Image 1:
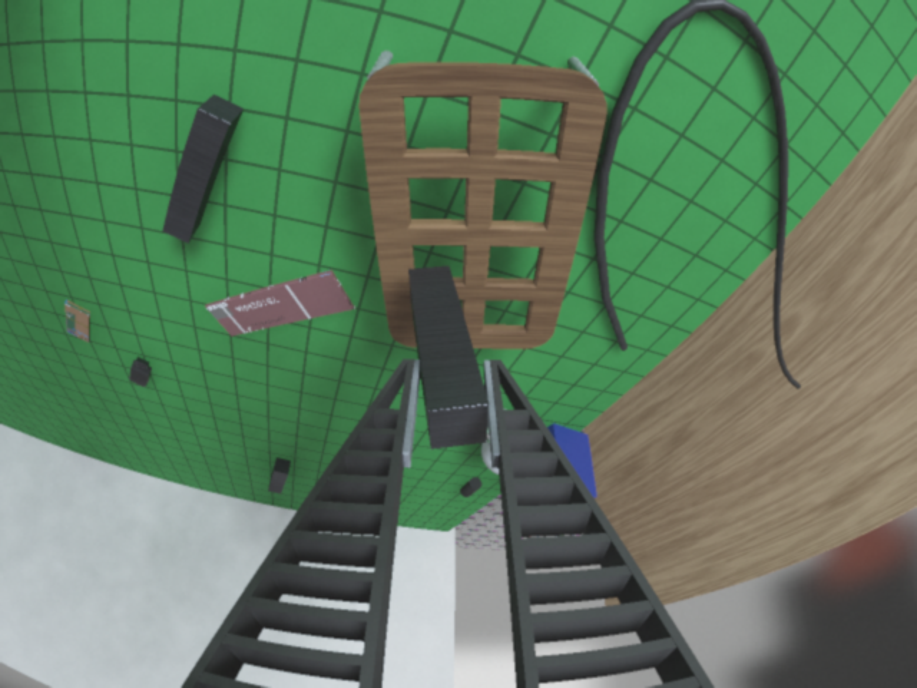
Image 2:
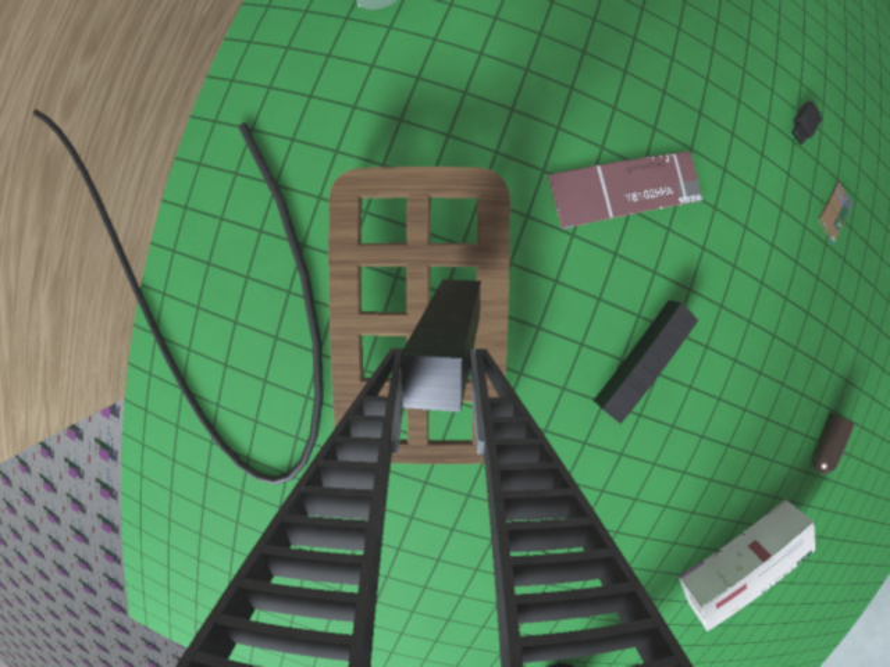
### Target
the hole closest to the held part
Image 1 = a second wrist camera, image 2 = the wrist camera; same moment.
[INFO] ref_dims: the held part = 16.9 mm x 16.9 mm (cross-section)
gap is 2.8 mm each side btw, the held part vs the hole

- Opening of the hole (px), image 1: (438, 266)
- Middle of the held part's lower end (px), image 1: (429, 284)
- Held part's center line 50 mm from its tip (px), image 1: (445, 362)
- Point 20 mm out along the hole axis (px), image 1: (436, 298)
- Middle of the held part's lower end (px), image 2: (461, 298)
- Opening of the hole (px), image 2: (453, 290)
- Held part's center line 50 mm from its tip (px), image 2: (445, 342)
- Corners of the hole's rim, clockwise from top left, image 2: (429, 266), (477, 266), (476, 313), (429, 313)
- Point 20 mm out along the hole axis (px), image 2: (454, 293)
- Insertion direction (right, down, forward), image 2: [0.00, -0.18, 0.98]
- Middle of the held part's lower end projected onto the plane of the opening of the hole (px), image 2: (459, 295)
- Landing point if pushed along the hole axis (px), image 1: (431, 261)
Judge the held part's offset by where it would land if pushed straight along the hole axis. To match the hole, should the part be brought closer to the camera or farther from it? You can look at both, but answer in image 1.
Farther
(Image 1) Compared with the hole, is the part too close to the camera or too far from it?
Too close
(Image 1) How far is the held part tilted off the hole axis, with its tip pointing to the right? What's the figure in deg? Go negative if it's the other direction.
-8
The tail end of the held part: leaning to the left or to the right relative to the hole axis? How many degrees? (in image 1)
Right, 8°
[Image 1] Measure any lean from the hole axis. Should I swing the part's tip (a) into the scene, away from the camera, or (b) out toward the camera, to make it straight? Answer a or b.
b
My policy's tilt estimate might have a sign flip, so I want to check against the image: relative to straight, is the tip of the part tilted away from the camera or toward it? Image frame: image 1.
The tip is tilted away from the camera.
